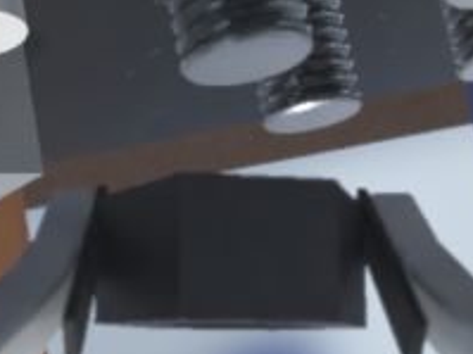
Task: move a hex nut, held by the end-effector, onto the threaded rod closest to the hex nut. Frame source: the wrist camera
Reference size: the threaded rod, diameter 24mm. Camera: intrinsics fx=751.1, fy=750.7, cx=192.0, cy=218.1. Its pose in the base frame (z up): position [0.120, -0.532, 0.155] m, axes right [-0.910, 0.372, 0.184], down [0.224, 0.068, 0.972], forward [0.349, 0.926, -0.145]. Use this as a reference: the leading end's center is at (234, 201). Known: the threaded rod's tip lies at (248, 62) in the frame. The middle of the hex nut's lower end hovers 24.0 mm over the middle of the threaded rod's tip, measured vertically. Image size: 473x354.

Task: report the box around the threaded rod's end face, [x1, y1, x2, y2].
[186, 36, 309, 85]
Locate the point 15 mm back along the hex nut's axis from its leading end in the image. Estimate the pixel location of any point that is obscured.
(234, 292)
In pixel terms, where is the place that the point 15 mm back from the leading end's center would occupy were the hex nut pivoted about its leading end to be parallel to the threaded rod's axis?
(252, 291)
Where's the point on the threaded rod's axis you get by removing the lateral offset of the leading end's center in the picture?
(275, 196)
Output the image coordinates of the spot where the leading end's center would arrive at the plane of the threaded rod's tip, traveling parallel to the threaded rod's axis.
(207, 64)
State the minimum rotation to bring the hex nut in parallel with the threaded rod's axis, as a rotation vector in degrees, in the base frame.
[-6, -10, 0]
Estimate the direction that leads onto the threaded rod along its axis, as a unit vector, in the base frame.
[0.00, 0.00, -1.00]
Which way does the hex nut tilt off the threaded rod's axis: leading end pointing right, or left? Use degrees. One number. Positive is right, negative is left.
11
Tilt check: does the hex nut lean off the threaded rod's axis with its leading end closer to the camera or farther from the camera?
farther
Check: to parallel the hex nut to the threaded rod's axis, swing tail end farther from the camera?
yes
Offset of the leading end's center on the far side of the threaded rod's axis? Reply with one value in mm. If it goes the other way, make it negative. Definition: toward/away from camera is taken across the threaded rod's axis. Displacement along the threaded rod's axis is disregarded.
-4
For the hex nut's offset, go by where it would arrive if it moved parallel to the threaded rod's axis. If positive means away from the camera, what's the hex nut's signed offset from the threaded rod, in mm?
-4 mm
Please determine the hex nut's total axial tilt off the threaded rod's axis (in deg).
11
